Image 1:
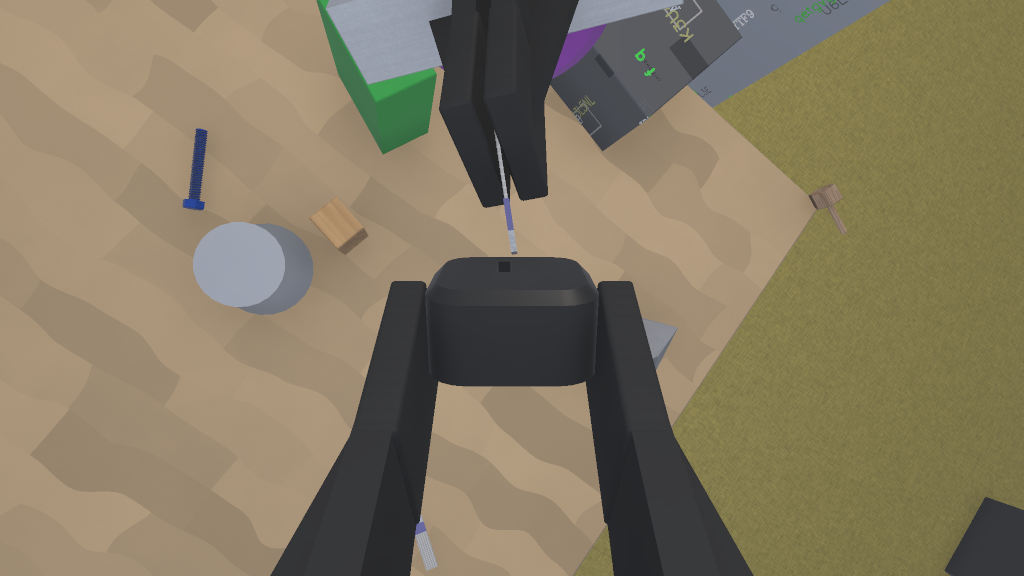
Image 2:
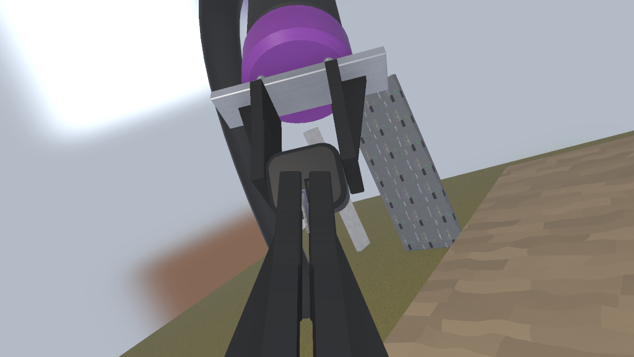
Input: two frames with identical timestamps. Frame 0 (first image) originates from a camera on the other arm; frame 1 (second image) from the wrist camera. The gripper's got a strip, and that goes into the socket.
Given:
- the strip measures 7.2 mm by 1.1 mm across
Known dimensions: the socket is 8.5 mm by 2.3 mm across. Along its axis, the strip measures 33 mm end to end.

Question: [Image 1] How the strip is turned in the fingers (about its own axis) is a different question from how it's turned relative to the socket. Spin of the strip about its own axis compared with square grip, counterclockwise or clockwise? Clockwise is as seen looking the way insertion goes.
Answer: counterclockwise
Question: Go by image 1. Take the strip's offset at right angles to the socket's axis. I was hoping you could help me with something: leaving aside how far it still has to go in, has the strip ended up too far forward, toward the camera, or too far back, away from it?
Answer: back
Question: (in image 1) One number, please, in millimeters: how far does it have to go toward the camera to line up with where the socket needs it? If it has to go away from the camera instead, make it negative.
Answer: +3 mm
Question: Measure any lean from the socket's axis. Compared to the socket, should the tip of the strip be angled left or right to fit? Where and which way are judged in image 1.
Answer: Left.
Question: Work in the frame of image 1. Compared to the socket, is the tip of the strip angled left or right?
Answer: Right.
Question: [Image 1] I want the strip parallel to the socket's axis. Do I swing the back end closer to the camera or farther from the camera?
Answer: closer
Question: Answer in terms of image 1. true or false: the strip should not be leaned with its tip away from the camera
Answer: false
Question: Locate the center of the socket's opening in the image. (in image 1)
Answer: (504, 265)
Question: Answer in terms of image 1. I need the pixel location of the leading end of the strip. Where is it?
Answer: (514, 253)
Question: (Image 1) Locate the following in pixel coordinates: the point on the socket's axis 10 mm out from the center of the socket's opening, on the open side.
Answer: (503, 212)
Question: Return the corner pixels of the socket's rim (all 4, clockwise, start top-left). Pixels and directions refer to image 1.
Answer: (498, 259), (510, 259), (510, 271), (497, 271)
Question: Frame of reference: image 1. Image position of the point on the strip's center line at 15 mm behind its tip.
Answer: (502, 175)
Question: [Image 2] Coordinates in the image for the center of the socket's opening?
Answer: (309, 190)
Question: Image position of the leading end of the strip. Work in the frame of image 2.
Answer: (305, 199)
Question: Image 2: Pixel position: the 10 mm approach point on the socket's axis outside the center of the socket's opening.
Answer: (304, 186)
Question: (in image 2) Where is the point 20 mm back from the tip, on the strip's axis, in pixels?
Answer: (305, 210)
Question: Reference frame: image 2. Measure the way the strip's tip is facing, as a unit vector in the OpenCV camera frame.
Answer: [-0.04, -0.10, 0.99]
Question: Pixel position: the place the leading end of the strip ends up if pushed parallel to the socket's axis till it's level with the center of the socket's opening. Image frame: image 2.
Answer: (306, 199)
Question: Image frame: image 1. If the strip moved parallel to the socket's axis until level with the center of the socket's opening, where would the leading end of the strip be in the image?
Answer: (514, 261)
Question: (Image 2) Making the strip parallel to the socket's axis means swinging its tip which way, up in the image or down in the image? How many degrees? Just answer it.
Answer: 16° down
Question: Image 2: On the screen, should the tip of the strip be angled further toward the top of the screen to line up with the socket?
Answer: No
